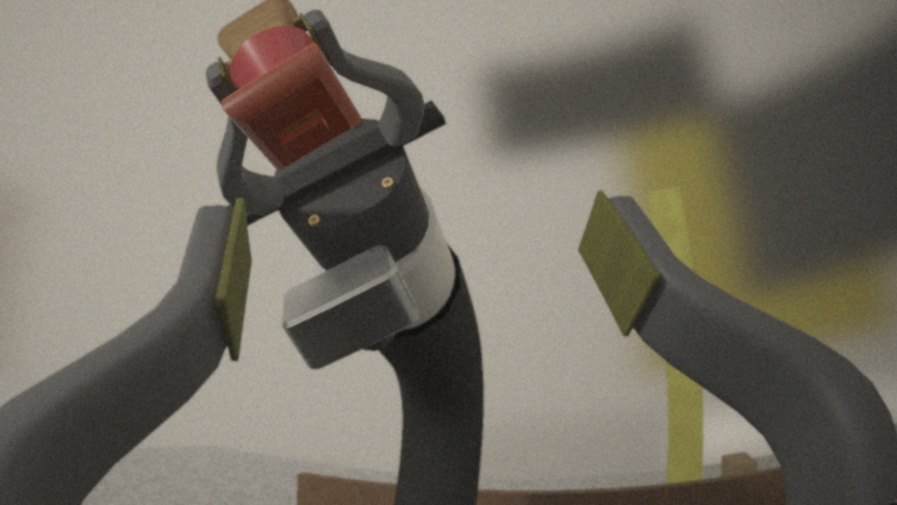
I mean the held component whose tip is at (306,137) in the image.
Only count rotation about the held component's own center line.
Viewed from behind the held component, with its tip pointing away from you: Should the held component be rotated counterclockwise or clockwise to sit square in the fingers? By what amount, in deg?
Counterclockwise, 4°

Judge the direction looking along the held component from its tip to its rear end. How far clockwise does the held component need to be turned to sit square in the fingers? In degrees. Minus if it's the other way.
4

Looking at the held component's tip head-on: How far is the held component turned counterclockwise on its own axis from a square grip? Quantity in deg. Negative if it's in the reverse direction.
4

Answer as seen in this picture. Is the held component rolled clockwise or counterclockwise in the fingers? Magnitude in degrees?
Counterclockwise, 4°
